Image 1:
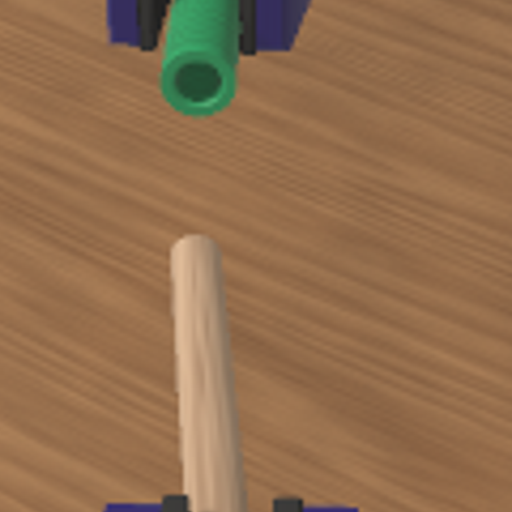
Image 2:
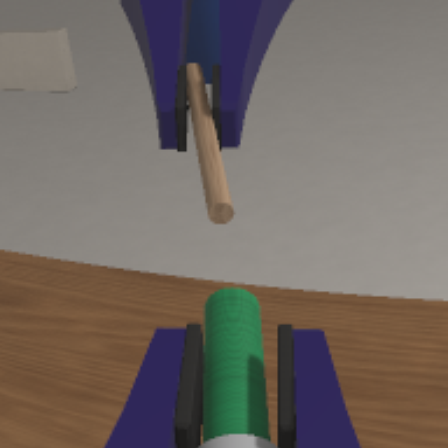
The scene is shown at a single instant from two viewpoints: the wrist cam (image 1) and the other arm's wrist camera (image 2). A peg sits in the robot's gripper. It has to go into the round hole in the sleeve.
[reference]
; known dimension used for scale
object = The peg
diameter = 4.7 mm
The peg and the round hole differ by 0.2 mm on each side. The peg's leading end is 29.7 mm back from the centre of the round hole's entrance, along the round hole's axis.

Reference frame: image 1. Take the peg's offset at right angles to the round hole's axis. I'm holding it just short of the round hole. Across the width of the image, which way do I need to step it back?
To the left.

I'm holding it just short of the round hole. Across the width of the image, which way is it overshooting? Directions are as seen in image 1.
To the right.

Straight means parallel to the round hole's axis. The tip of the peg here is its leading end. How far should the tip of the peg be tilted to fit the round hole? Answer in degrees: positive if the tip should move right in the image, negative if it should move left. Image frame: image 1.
+6°

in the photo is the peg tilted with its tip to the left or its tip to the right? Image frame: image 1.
left

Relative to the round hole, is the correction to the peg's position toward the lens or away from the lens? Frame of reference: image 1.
Toward the lens

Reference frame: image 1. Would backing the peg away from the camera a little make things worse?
Yes

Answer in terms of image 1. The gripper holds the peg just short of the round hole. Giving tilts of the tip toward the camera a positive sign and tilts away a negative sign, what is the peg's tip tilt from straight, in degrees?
-2°

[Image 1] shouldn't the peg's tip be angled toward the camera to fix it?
yes
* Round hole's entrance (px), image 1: (198, 84)
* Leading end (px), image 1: (195, 255)
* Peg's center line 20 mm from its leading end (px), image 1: (207, 395)
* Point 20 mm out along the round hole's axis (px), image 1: (186, 187)
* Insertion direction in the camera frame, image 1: [0.03, -0.41, 0.91]
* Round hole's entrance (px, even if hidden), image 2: (232, 309)
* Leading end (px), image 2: (221, 213)
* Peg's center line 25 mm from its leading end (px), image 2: (207, 148)
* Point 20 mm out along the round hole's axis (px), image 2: (229, 237)
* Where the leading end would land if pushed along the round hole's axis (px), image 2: (222, 315)
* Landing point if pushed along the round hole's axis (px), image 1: (211, 92)

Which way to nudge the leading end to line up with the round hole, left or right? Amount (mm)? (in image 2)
1.5 mm right

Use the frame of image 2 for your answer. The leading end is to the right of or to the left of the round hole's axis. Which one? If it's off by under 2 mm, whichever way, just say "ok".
ok
